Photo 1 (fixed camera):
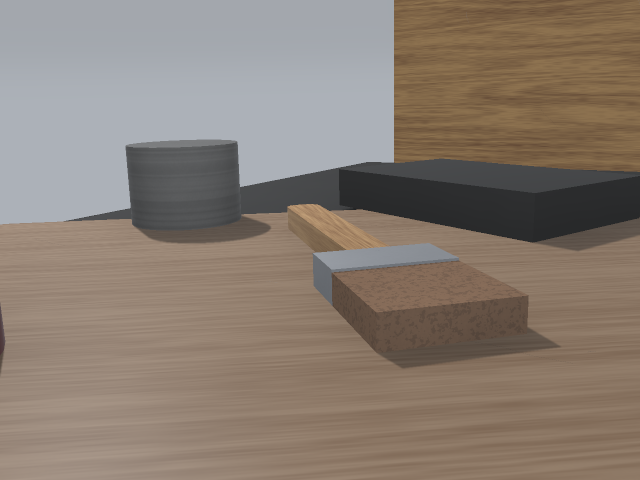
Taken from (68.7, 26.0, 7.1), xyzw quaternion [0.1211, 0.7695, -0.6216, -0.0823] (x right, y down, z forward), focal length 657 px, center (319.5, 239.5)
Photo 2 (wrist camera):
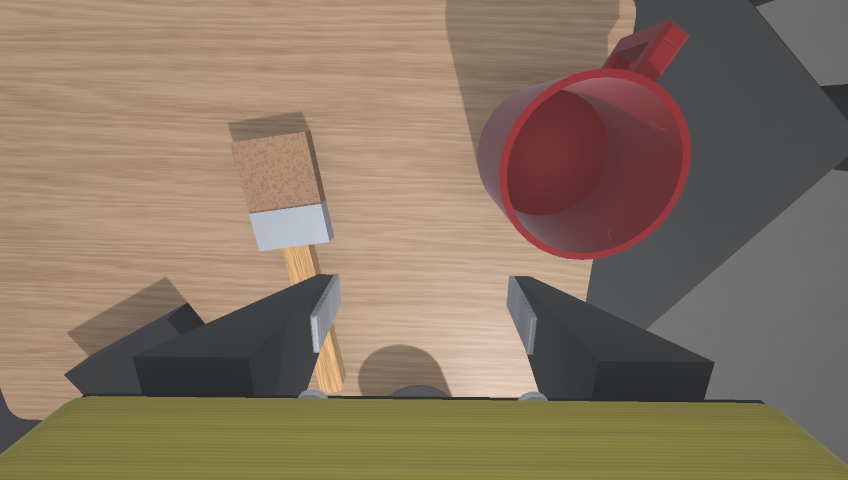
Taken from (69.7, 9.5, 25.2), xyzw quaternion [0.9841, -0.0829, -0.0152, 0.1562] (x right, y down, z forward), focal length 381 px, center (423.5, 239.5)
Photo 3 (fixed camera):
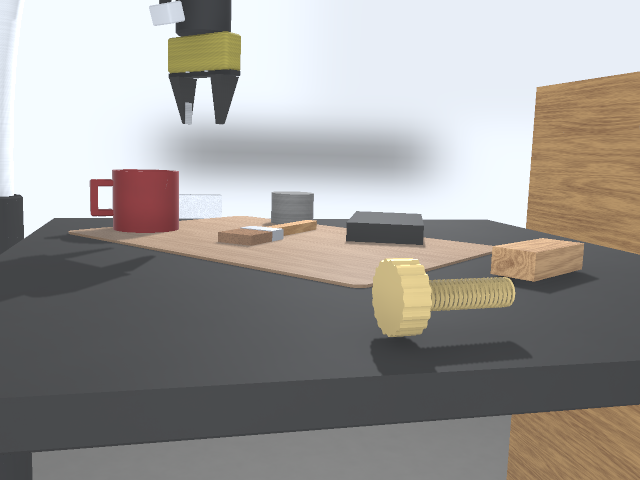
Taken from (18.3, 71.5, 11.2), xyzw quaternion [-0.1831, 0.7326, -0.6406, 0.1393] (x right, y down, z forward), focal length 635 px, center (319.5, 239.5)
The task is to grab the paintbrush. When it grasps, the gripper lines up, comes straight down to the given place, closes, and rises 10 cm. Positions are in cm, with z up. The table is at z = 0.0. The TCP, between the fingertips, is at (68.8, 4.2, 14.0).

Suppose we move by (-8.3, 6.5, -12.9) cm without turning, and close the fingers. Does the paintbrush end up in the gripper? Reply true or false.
false

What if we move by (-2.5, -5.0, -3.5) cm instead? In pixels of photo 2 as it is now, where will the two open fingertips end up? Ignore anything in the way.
(328, 361) and (446, 362)

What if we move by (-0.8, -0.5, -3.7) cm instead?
(344, 263) and (472, 264)
